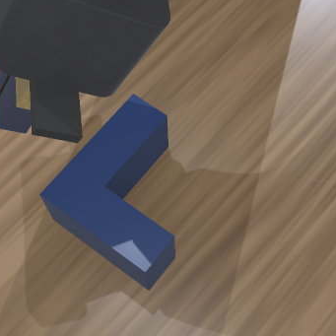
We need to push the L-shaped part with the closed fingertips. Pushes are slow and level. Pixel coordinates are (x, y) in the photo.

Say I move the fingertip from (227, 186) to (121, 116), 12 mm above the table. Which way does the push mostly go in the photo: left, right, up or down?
left

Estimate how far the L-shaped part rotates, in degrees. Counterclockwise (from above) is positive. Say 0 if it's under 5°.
33
